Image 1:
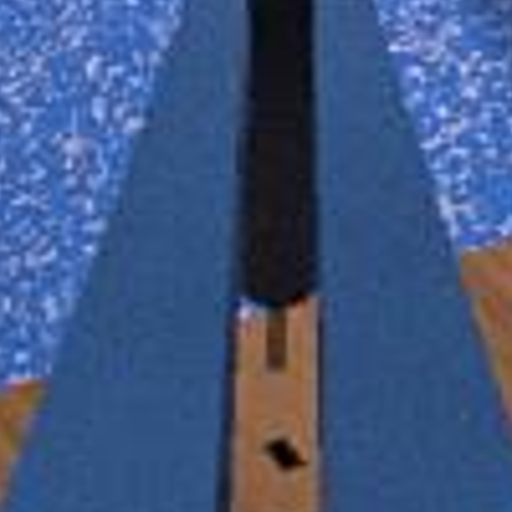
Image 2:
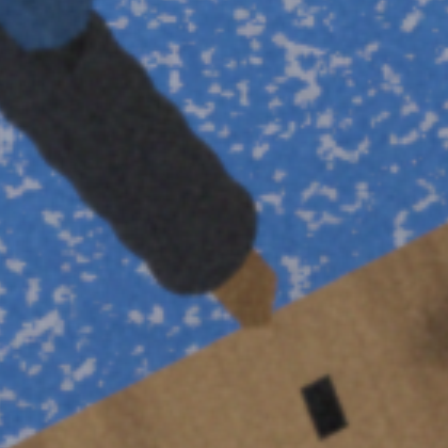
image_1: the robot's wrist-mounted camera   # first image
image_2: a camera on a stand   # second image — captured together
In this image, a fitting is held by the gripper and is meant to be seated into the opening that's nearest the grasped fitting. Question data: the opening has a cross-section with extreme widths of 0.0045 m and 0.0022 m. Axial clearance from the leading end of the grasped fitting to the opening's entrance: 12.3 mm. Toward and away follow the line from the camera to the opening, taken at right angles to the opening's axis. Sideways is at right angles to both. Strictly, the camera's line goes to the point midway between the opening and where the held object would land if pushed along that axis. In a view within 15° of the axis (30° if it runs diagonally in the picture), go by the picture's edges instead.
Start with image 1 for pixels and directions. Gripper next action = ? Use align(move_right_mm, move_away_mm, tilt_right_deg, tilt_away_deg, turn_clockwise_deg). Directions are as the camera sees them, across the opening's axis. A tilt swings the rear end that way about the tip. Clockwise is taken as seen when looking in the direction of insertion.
align(0.7, 2.0, -1, 3, -27)
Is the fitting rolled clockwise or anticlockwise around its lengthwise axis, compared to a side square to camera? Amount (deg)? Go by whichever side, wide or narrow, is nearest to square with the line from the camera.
Can't tell exactly from this view: somewhere between 27° clockwise and 17° anticlockwise. A closer look or another angle would help.
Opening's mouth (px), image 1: (283, 454)
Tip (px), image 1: (276, 359)
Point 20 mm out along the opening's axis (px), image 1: (283, 277)
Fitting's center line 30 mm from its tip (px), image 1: (280, 85)
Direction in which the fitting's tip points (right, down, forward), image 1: [-0.01, 0.94, 0.35]
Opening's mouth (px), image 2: (324, 407)
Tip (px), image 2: (263, 304)
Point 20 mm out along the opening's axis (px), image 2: (199, 279)
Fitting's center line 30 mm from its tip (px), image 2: (44, 57)
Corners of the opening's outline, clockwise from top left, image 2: (301, 389), (328, 375), (347, 425), (320, 439)
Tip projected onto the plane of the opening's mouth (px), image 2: (336, 381)
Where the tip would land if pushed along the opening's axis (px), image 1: (276, 467)
